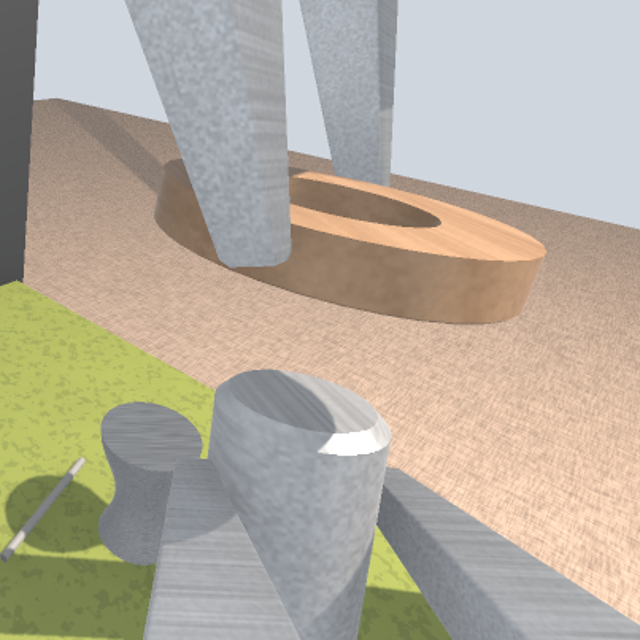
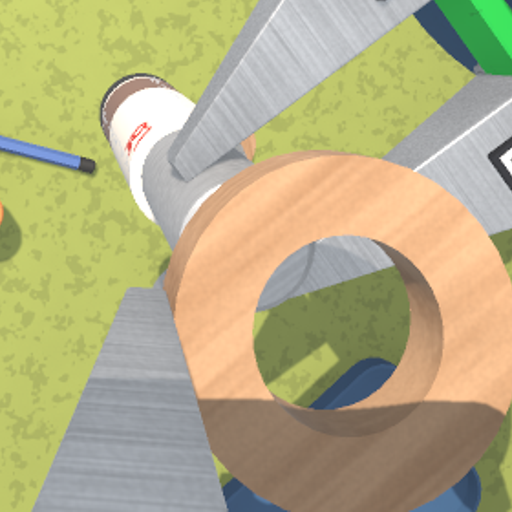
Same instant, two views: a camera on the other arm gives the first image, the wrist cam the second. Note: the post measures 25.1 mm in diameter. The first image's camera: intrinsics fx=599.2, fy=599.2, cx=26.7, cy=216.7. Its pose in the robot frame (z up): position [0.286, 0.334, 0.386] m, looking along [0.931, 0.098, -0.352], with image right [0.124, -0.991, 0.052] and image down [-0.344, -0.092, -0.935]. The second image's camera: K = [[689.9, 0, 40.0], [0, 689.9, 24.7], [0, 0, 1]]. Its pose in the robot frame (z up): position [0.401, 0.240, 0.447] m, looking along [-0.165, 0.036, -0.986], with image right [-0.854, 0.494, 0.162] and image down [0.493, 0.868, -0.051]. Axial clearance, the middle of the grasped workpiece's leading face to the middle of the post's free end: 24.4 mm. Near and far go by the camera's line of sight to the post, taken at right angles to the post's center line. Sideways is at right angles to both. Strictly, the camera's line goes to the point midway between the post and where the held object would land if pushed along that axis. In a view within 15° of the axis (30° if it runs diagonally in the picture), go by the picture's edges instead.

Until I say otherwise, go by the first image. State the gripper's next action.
Tilt the grasped workpiece's tail end 7° left and 4° farther from the camera, pivoting on its leading end. Shift the grasped workpiece 2.9 mm farther from the camera. Then push it straight on.
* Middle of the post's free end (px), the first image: (300, 397)
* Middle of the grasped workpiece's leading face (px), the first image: (318, 247)
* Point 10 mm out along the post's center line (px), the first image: (308, 336)
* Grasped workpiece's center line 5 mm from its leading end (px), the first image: (327, 214)
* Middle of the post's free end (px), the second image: (250, 250)
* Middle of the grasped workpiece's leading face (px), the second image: (322, 315)
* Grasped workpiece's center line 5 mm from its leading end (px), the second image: (339, 328)
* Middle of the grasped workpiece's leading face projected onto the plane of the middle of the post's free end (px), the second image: (266, 250)
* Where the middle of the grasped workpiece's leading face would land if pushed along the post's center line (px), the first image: (296, 404)
